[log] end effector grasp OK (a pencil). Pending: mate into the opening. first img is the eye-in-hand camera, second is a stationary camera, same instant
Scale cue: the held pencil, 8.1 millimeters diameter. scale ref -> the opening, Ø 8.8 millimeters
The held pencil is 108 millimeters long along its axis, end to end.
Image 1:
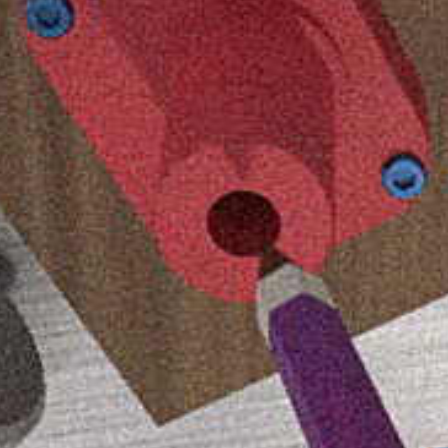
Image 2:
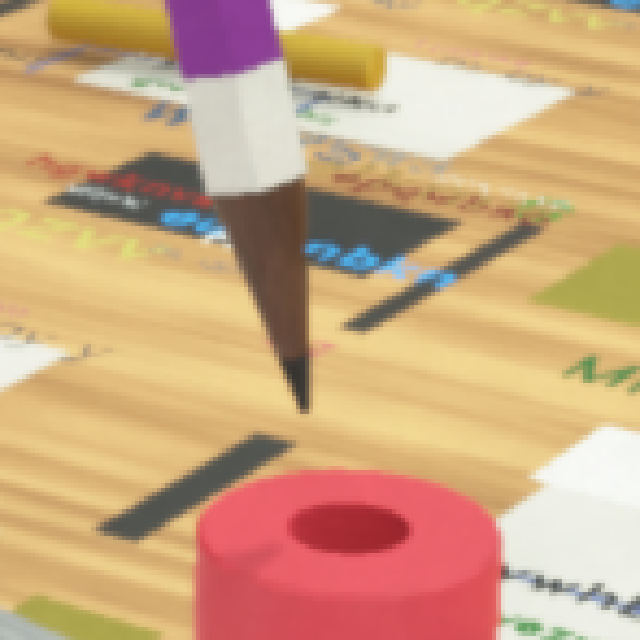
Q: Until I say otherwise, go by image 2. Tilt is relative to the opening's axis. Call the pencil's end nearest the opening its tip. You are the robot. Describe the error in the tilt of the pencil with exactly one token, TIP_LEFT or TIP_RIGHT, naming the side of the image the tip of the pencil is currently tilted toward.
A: TIP_RIGHT

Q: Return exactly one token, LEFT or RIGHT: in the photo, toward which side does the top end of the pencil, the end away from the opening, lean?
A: LEFT

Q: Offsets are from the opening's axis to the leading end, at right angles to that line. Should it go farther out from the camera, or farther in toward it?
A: Farther in toward the camera, 1 mm.

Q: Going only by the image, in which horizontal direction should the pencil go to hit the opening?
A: Rightward

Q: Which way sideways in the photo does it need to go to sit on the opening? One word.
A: right

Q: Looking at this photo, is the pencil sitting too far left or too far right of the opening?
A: It's sitting too far left.

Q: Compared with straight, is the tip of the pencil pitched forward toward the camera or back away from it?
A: The tip is pitched forward toward the camera.

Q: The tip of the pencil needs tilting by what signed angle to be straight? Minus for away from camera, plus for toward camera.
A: -4°
